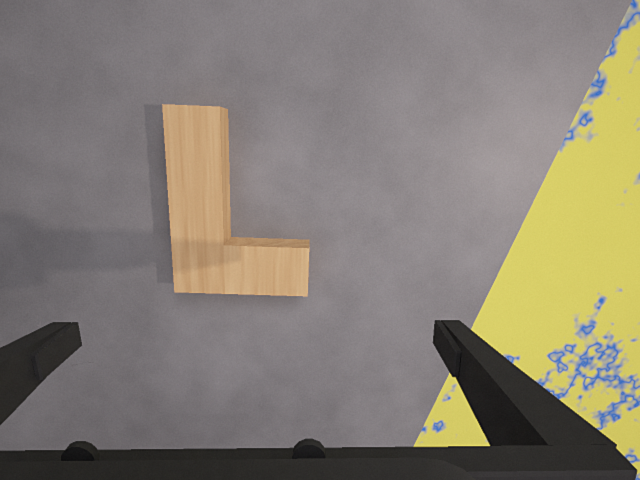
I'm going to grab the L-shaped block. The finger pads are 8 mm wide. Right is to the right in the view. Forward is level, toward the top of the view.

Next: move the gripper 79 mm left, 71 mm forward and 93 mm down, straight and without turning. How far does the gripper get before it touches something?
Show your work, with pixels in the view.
Path of the gripper's tip: [258, 332] to [120, 113]
Height above the table: 120 mm to 27 mm
Nothing is in the way.
Answer: All the way

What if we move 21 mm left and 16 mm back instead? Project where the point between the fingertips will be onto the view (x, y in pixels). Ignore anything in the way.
[193, 377]

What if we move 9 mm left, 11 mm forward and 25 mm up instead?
[203, 341]

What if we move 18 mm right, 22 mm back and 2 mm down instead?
[315, 387]

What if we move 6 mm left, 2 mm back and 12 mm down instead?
[245, 321]
